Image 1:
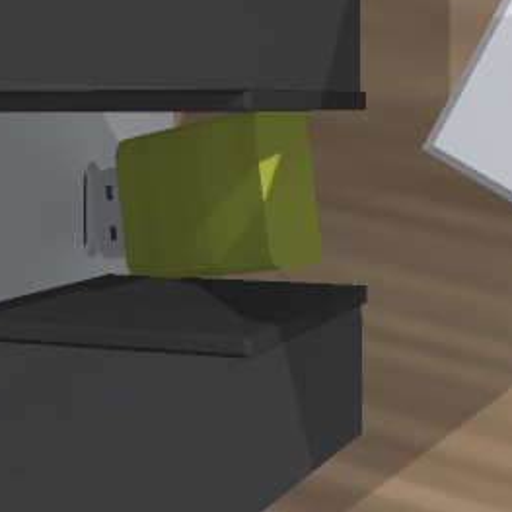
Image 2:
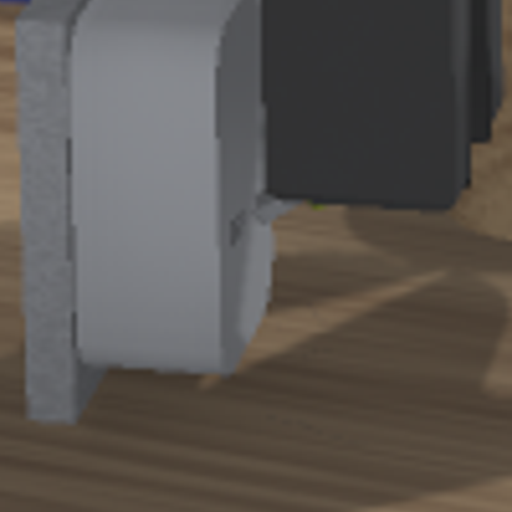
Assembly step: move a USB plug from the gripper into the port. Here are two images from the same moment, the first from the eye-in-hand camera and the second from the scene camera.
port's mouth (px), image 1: [92, 209]
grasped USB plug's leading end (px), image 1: [105, 214]
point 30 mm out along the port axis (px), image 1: [393, 217]
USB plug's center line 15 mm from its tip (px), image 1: [193, 201]
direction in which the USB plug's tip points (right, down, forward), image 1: [-0.61, 0.14, 0.78]
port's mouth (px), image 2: [237, 227]
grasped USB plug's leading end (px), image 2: [259, 209]
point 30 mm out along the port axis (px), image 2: [473, 243]
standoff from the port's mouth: 2.9 mm
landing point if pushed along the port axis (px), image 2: [237, 207]
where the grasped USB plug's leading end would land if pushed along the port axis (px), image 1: [78, 213]
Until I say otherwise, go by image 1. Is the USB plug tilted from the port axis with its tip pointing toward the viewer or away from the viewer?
away
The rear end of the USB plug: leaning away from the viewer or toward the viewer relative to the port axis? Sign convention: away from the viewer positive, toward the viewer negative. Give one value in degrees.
-32.3
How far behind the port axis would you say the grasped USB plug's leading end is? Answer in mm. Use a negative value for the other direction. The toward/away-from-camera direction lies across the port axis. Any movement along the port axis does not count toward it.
-2.6
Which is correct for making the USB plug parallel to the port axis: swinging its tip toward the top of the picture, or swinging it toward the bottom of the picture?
up
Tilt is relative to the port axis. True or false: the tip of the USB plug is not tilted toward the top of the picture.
True
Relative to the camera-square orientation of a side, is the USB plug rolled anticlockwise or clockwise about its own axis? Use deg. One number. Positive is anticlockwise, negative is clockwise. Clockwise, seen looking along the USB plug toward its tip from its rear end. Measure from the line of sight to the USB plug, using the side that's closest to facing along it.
-2.3
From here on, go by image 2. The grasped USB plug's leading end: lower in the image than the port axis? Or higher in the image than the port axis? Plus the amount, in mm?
2.4 mm higher
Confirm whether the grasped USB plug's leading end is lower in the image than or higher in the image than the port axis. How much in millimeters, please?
2.4 mm higher
